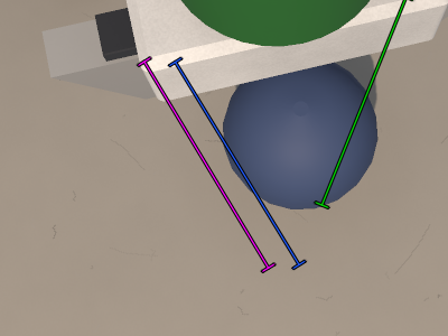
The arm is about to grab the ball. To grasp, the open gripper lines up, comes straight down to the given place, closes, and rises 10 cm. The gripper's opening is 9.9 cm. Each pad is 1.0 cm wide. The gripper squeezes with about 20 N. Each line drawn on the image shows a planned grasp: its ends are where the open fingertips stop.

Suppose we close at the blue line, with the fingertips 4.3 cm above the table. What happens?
It slips out as the fingers close.
